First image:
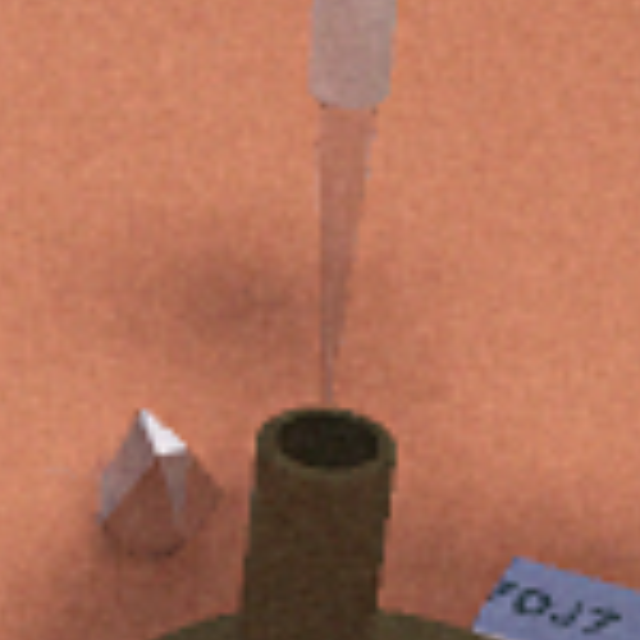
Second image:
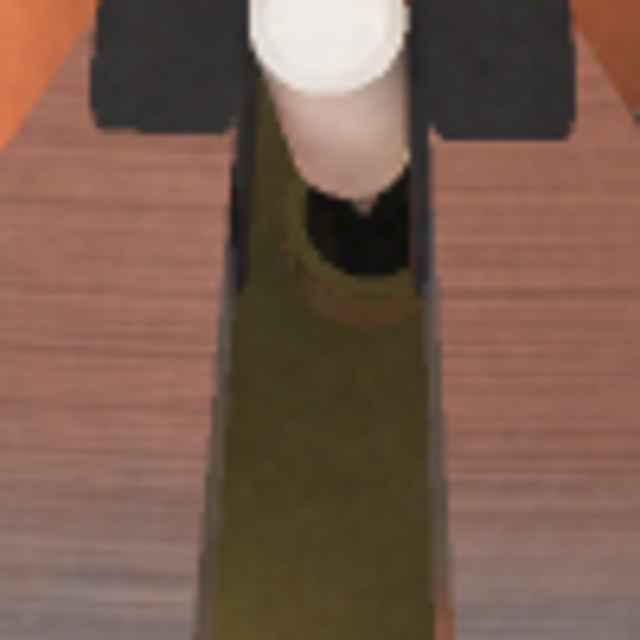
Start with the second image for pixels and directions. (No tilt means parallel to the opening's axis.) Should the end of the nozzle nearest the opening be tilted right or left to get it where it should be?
left
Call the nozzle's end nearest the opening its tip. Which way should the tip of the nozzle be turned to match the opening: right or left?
Left
